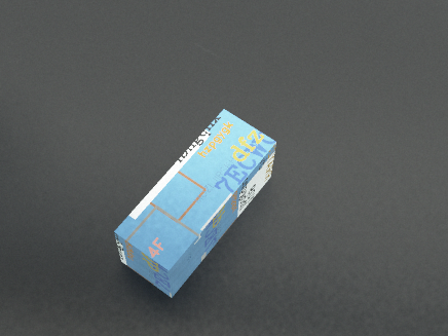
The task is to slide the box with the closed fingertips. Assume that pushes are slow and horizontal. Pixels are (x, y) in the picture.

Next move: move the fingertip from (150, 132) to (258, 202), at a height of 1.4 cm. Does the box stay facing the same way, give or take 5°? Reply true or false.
false

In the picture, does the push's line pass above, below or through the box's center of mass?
Above it

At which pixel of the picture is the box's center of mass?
(198, 202)

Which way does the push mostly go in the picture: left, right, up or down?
right
